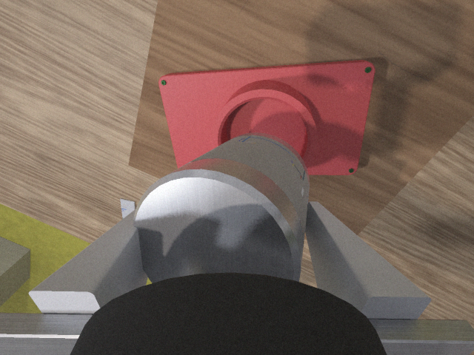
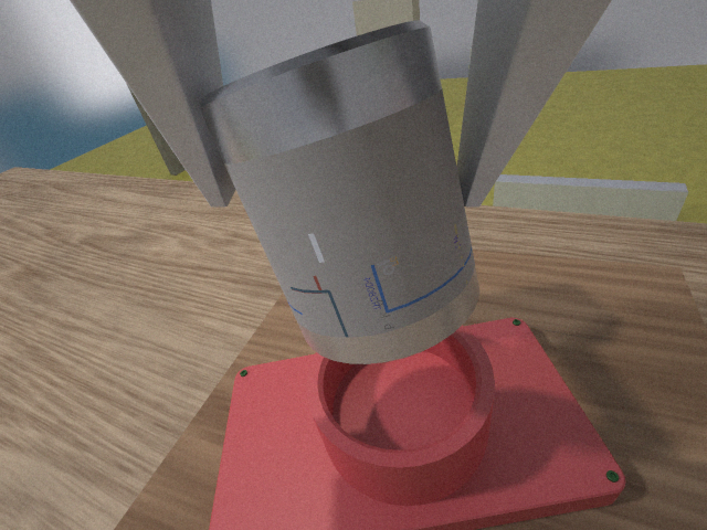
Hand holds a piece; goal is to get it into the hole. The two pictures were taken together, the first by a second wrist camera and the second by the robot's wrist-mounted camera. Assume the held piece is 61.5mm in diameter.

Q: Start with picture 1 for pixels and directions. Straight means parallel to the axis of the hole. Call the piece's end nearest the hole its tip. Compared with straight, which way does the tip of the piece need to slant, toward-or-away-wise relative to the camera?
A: Toward the camera
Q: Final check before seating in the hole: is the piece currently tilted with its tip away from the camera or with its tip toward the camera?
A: It is tilted with its tip 10.5° away from the camera.
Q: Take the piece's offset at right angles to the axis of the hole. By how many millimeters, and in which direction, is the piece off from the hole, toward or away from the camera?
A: 6 mm away from the camera
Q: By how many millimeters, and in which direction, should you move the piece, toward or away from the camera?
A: 6 mm toward the camera
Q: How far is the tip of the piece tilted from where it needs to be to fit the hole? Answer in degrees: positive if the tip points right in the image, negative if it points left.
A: +9.6°
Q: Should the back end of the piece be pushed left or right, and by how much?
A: Right, 9.6°
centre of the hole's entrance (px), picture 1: (262, 143)
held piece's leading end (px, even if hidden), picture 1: (257, 182)
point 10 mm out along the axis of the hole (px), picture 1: (261, 149)
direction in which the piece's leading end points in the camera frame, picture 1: [0.30, -0.31, 0.90]
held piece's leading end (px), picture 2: (388, 304)
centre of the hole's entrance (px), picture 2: (396, 371)
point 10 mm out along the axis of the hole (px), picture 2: (394, 356)
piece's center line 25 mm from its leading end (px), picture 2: (368, 241)
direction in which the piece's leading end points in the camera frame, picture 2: [0.30, 0.85, 0.43]
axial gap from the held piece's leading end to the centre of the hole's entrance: 46 mm
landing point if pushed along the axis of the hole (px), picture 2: (398, 382)
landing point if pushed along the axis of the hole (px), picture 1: (262, 150)
